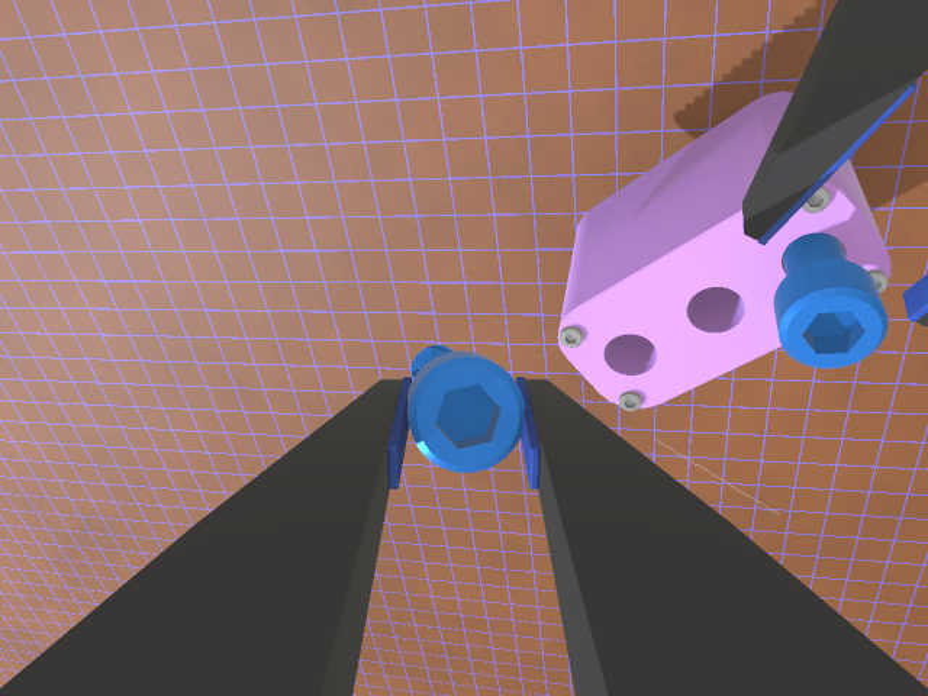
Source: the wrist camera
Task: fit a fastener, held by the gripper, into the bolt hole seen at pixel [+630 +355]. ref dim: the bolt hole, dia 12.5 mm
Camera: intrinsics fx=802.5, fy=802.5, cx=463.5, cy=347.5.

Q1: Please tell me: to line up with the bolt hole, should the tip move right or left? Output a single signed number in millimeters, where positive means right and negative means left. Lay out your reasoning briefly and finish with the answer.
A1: Tip at (436, 369), bolt hole at (630, 355)
Gap along the axis ≈ 15.0 mm
Pushed straight in, it lands at (449, 332)
Its miss has a component of 181.2 px left
Scale that way ≈ 4.12 px/mm
Offset = 181.2 / 4.12 = 44.0 mm
So: +44.0
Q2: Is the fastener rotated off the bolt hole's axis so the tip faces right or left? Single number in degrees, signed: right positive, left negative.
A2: -13
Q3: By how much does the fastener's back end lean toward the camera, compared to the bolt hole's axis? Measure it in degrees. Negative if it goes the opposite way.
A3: +35
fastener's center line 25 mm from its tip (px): (446, 384)
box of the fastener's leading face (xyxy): [411, 345, 460, 394]
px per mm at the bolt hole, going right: 4.2
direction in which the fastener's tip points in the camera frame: [-0.12, -0.09, 0.99]
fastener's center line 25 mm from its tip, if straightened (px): (409, 444)
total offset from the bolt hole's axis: 44.2 mm
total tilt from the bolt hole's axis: 37°
